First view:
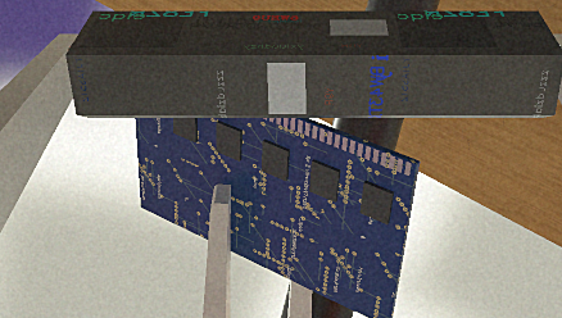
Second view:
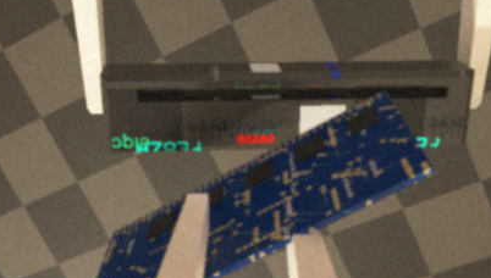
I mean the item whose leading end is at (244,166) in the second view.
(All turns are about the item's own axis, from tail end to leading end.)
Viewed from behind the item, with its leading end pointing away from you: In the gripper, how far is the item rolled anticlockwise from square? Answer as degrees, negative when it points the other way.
30

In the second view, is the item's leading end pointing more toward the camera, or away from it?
Away

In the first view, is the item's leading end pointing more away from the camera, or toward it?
Toward

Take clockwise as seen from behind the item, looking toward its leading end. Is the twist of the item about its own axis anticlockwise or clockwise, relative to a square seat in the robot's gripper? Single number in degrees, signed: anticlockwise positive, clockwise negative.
30
